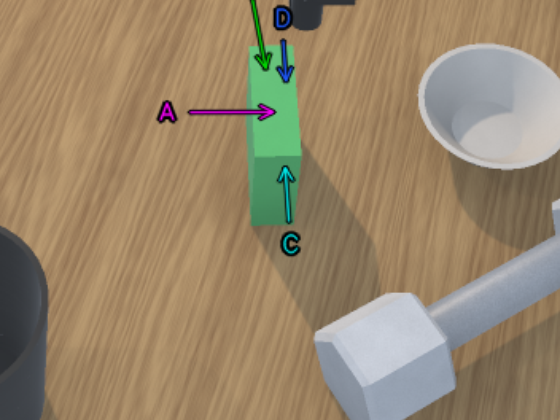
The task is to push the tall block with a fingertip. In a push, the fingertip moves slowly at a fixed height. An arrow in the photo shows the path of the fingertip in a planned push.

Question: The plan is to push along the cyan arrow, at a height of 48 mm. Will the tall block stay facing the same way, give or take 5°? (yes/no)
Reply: yes
